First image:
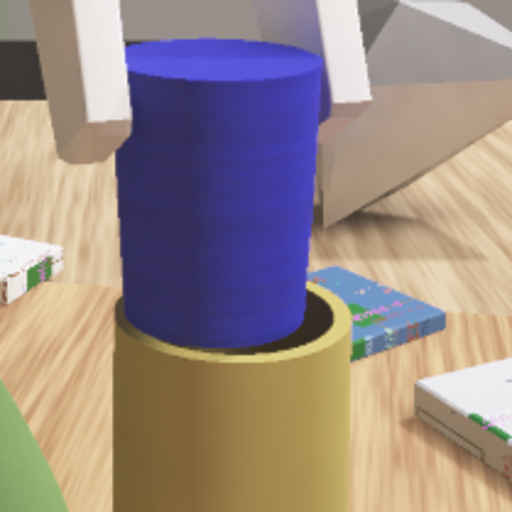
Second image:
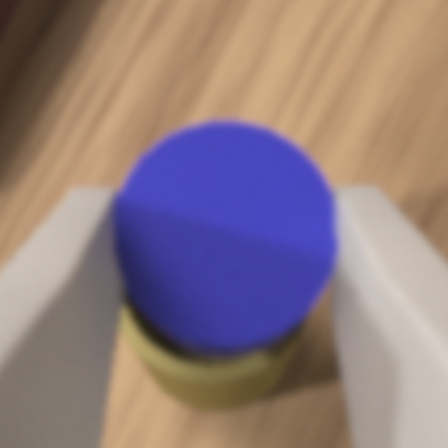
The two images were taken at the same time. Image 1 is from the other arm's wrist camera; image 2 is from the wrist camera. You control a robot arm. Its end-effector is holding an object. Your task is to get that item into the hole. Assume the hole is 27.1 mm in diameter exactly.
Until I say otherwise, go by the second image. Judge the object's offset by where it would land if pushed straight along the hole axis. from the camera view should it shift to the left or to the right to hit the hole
to the left
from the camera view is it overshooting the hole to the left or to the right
to the right
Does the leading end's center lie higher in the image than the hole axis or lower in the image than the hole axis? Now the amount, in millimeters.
0 mm
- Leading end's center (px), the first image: (213, 310)
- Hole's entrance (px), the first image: (231, 311)
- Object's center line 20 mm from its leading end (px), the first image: (215, 160)
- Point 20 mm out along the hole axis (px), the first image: (233, 161)
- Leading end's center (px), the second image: (226, 277)
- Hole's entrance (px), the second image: (210, 274)
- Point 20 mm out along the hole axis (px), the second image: (208, 248)
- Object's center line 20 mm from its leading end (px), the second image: (226, 251)
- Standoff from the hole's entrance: 0 mm
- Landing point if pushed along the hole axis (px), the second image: (226, 277)
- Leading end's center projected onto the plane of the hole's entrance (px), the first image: (213, 312)
